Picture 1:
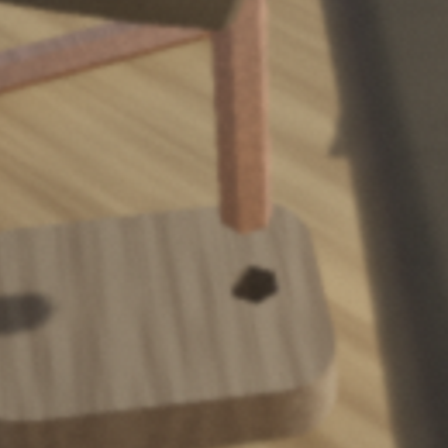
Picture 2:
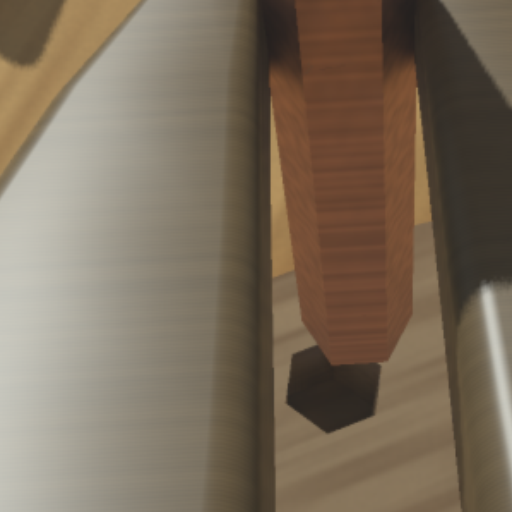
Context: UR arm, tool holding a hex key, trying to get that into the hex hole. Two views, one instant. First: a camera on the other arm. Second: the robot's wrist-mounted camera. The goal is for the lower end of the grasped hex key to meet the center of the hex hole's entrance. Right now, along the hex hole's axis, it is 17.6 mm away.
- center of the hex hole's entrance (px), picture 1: (253, 284)
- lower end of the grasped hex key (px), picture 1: (245, 219)
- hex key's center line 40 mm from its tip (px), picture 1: (238, 29)
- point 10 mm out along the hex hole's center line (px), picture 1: (252, 246)
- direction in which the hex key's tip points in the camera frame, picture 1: [0.06, 0.81, 0.58]
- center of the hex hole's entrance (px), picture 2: (333, 384)
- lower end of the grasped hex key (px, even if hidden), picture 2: (357, 320)
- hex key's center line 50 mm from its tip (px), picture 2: (339, 24)
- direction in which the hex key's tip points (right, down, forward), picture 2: [0.03, 0.43, 0.90]
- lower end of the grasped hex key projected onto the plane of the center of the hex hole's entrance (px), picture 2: (344, 393)
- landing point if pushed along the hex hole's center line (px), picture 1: (247, 287)
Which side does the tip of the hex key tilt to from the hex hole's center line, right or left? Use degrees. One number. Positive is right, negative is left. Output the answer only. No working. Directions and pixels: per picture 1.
0
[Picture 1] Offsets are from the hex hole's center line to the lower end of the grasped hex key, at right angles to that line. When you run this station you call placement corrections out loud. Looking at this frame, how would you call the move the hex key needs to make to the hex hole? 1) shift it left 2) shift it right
2
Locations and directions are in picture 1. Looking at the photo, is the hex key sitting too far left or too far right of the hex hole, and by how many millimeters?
Too far left, 1 mm
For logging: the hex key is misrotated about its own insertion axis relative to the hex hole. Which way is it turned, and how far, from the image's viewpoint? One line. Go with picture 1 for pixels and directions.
clockwise 20 degrees
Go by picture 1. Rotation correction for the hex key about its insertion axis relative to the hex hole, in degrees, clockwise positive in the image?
-20
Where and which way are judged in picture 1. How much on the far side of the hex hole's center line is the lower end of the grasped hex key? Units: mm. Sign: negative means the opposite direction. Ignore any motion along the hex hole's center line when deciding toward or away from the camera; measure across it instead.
-1
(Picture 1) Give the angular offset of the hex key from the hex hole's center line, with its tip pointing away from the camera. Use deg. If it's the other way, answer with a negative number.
-5
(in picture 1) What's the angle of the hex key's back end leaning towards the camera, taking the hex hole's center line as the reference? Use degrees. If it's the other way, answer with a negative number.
-5
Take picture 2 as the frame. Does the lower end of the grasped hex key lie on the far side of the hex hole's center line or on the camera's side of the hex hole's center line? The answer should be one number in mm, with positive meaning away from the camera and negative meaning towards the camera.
-1
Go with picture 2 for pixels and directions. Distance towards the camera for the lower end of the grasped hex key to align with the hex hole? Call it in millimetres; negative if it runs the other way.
-1
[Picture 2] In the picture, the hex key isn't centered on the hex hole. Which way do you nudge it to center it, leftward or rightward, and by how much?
Leftward, 1 mm
